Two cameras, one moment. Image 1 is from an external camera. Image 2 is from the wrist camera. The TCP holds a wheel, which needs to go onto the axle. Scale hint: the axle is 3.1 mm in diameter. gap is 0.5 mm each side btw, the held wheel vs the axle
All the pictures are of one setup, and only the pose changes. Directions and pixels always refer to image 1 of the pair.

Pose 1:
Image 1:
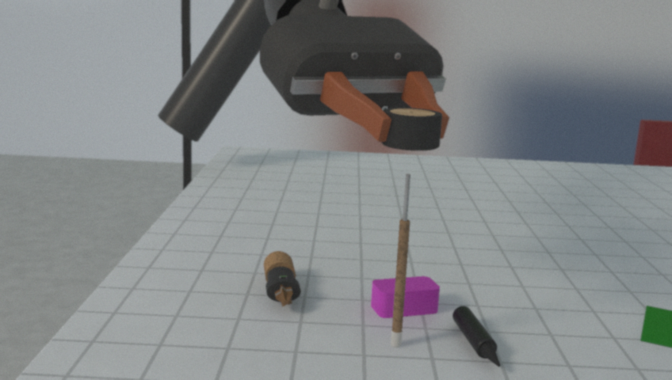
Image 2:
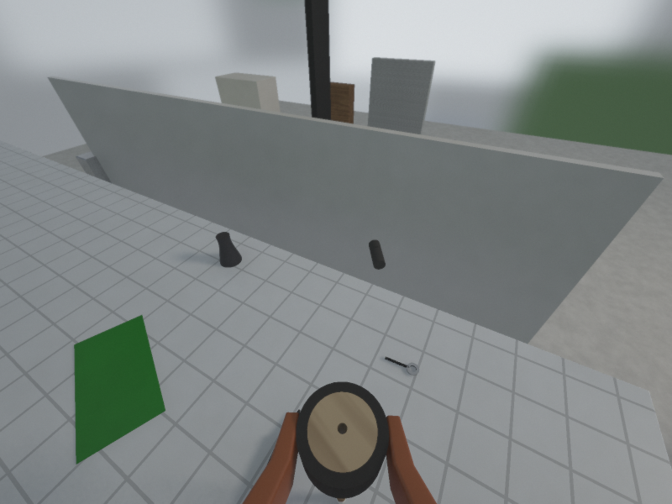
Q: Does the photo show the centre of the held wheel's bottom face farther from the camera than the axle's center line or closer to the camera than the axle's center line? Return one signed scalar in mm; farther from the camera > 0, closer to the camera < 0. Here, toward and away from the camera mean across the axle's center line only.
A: 0.0
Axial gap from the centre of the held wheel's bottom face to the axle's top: 19.6 mm

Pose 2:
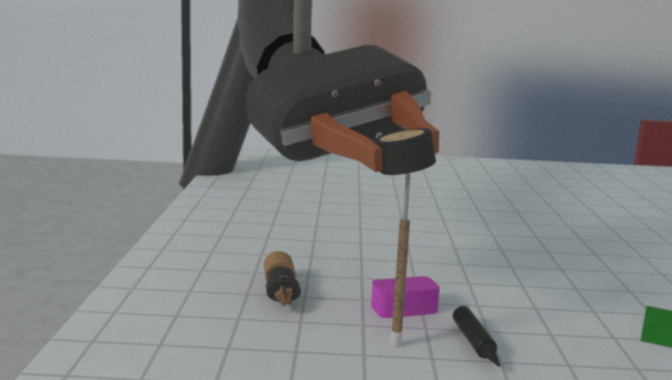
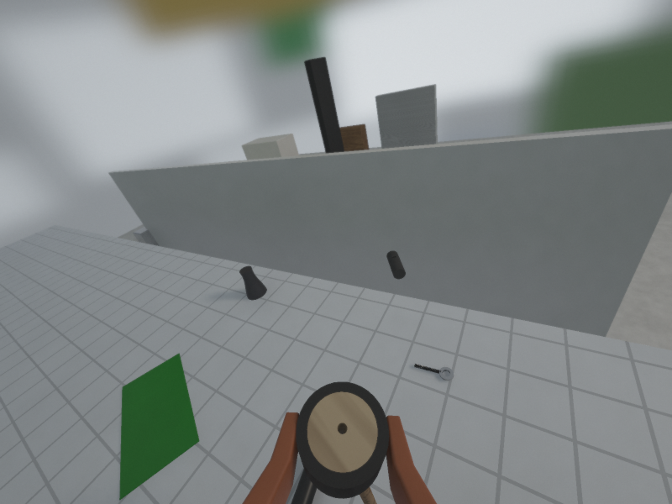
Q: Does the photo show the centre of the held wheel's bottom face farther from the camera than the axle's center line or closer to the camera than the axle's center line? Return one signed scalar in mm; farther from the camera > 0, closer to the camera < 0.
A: 1.0
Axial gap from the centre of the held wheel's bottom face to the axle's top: 4.6 mm

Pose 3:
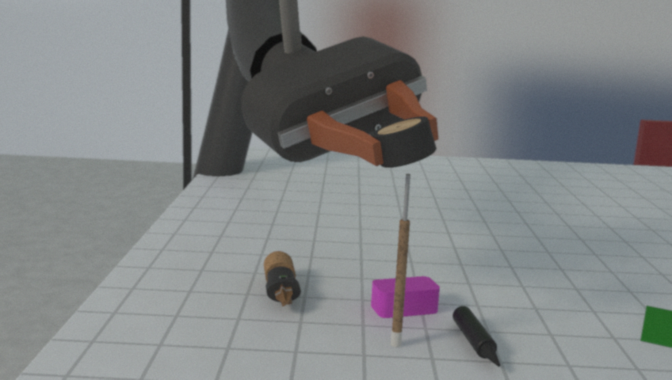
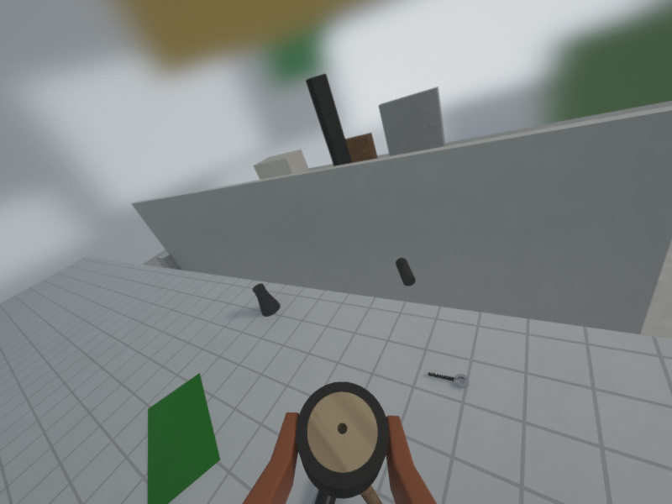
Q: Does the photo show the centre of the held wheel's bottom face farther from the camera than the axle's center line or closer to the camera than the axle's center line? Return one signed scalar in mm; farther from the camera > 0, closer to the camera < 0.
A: -2.2
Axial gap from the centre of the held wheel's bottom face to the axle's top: 11.7 mm
